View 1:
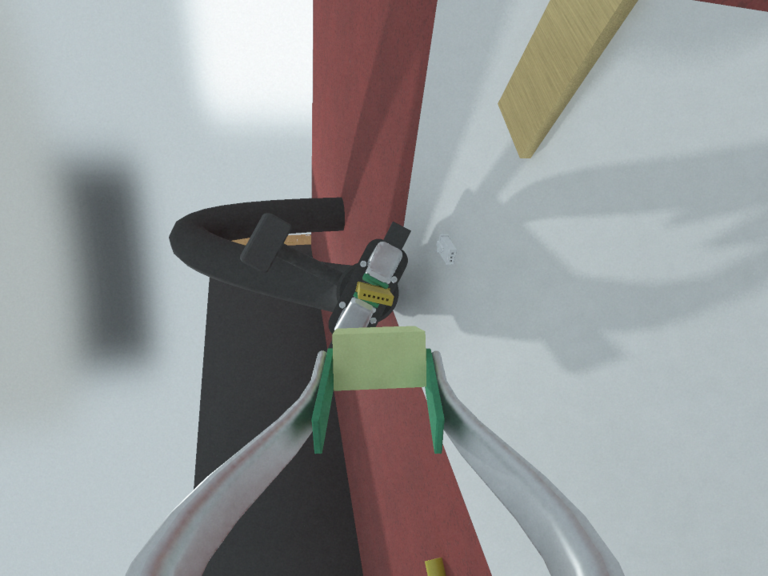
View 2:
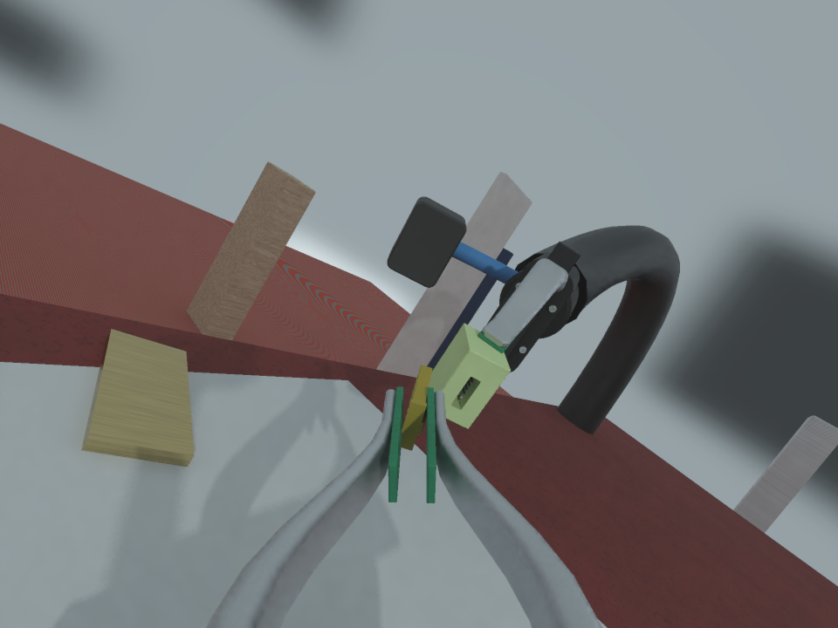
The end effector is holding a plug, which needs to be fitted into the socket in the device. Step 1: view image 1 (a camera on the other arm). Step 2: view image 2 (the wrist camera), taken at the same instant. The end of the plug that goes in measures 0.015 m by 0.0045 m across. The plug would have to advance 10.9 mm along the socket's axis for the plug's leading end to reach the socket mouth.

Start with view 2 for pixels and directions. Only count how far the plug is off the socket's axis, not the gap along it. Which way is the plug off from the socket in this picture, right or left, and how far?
Left, 16.7 mm

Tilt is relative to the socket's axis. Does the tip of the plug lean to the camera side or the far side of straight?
It leans to the far side, by 4.5°.

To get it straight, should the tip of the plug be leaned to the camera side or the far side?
Lean it 4.5° to the camera side.

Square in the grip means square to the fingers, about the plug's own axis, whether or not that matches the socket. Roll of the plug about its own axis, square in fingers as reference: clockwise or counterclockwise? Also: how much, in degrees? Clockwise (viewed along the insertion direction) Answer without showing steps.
clockwise, 14.6 degrees

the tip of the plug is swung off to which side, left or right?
right

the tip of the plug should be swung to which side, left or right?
left

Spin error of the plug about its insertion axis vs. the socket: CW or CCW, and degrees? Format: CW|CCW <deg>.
CCW 14.3

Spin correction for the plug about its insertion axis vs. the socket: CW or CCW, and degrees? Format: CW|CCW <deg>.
CW 14.3

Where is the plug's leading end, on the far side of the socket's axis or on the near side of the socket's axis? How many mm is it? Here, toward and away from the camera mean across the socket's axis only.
near side, 12.5 mm

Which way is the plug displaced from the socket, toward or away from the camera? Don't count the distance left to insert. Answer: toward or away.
toward
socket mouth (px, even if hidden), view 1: (380, 349)
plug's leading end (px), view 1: (376, 297)
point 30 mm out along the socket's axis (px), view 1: (376, 341)
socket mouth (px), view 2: (465, 393)
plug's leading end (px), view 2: (421, 383)
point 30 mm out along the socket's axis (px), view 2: (473, 440)
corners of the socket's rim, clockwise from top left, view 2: (470, 376), (481, 381), (460, 410), (450, 405)
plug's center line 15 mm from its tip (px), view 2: (416, 403)
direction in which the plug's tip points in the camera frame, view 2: [0.11, -0.30, 0.95]
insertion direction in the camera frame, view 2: [0.01, -0.37, 0.93]
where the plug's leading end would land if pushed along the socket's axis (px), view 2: (421, 369)
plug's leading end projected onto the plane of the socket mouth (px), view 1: (377, 297)
